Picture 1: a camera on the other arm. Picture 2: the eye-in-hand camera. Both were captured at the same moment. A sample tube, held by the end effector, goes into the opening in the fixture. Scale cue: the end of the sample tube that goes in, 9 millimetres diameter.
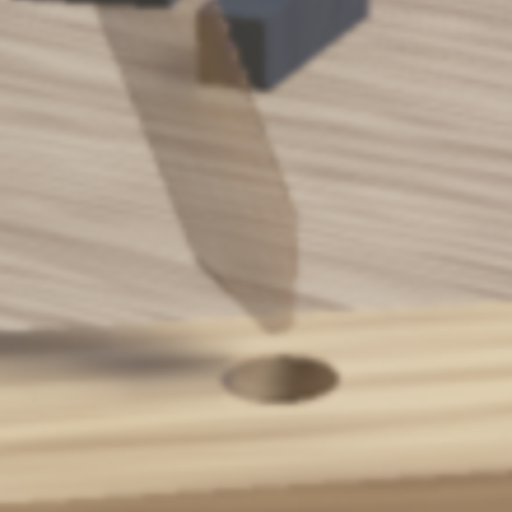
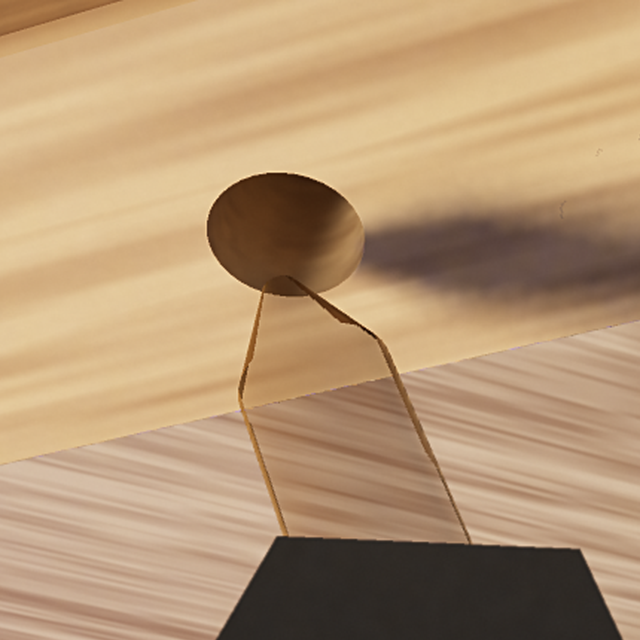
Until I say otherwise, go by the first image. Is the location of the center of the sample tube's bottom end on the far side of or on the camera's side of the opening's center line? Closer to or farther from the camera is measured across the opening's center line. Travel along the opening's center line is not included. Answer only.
Far side
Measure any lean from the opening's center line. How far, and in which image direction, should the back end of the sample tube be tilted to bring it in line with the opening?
18.8° to the right
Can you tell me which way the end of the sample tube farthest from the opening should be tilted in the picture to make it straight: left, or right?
Right
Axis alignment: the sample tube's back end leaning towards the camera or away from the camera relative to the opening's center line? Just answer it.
Away
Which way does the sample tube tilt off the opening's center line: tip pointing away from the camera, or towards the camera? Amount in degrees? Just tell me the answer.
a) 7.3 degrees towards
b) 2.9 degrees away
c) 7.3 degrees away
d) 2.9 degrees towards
a
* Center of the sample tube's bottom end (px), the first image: (281, 330)
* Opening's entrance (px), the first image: (281, 379)
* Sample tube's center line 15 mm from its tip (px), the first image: (215, 160)
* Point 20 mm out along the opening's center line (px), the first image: (273, 148)
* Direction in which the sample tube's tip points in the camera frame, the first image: [0.34, 0.88, 0.34]
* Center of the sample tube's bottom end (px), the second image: (280, 289)
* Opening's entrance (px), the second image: (286, 236)
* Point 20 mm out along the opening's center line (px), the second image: (248, 476)
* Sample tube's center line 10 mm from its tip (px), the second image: (324, 405)
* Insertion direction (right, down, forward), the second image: [0.00, -0.72, 0.69]
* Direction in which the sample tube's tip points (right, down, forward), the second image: [-0.34, -0.71, 0.62]
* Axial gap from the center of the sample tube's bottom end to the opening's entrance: 4.1 mm
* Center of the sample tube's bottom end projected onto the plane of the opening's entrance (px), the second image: (287, 246)
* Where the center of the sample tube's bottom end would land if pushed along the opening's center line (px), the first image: (283, 375)
